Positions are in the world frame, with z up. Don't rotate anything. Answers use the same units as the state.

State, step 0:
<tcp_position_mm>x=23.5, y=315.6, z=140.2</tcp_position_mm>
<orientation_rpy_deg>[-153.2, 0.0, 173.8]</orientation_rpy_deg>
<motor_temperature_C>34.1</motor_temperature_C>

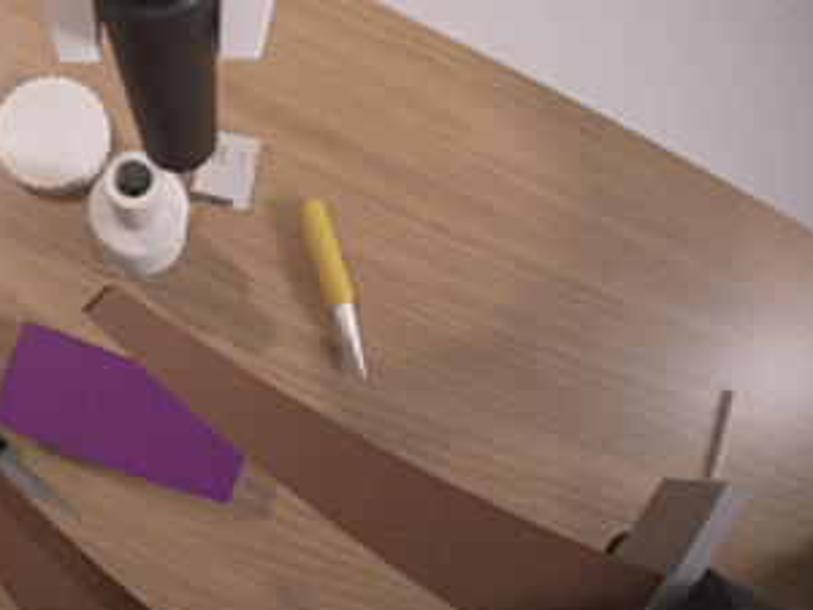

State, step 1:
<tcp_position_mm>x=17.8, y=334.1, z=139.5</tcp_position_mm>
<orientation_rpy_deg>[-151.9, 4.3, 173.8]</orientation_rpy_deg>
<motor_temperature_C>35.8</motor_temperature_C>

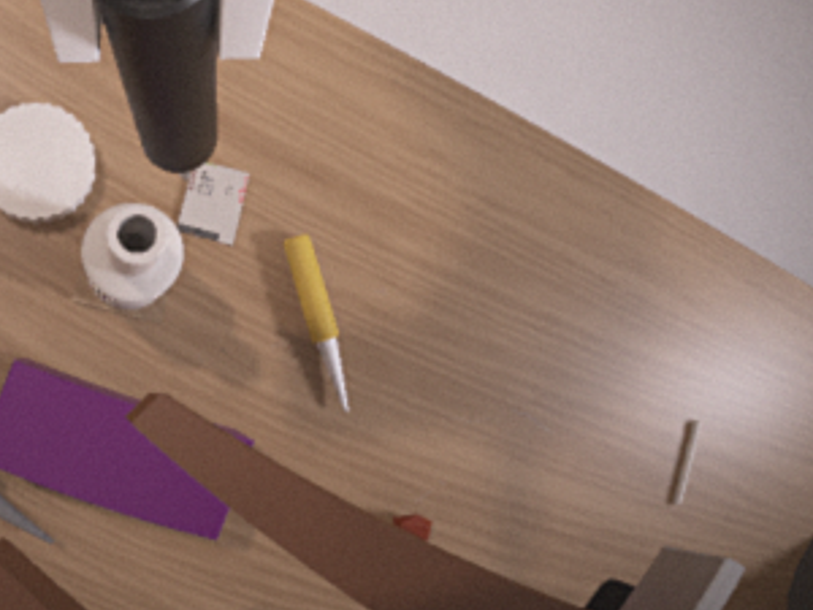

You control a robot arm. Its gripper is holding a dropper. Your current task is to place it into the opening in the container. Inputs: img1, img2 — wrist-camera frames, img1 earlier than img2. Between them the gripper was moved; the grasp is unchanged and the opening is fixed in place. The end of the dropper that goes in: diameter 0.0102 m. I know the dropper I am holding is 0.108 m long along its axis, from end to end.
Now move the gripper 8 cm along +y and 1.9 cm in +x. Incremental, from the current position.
x=19.0, y=80.0, z=0.0
